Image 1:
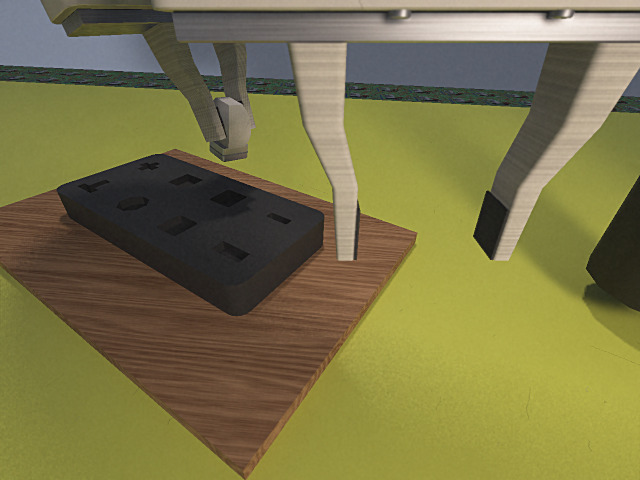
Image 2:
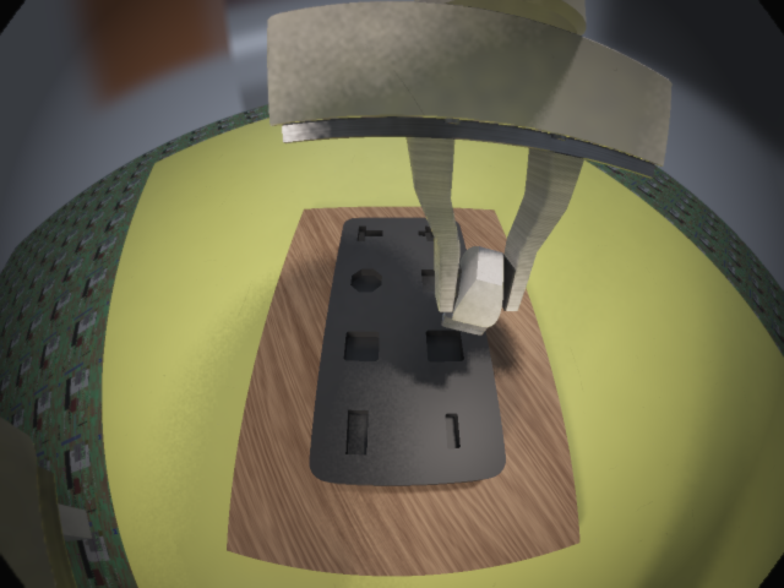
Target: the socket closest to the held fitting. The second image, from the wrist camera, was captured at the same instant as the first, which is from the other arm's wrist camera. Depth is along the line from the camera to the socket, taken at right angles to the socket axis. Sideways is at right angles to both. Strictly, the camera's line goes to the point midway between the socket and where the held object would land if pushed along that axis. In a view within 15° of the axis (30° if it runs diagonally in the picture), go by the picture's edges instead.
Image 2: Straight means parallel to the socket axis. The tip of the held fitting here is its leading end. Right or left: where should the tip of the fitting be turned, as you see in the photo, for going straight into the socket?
right
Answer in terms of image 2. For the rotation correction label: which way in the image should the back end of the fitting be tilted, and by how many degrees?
Left, 6°
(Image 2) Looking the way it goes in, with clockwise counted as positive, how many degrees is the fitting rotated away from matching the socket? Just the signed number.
+13
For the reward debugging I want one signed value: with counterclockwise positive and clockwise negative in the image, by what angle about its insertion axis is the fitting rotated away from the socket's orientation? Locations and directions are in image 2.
-13°
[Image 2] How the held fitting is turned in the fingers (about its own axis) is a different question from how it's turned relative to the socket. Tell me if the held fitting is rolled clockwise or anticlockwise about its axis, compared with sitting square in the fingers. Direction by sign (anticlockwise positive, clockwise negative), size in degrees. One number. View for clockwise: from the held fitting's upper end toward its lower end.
-14
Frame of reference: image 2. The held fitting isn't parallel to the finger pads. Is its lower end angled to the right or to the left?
left
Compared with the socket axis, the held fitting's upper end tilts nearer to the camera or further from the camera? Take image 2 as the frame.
nearer
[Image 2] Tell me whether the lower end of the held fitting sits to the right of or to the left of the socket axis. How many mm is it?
right, 4.2 mm
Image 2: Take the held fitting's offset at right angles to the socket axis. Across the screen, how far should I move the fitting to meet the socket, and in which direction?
4.2 mm to the left
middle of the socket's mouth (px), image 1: (228, 198)
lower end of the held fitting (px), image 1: (228, 154)
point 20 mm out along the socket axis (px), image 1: (224, 172)
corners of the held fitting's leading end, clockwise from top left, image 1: (209, 151), (233, 147), (247, 158), (223, 162)
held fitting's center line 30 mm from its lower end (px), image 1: (229, 109)
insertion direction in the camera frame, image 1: [-0.04, 0.81, 0.58]
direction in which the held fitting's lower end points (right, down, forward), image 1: [-0.17, 0.79, 0.59]
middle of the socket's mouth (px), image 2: (444, 345)
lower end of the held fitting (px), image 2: (464, 313)
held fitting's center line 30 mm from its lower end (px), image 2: (485, 273)
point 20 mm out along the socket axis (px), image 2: (450, 325)
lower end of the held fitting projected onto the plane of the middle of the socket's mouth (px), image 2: (452, 348)
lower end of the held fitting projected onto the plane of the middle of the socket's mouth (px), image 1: (234, 196)
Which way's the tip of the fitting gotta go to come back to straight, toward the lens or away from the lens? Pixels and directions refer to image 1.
Toward
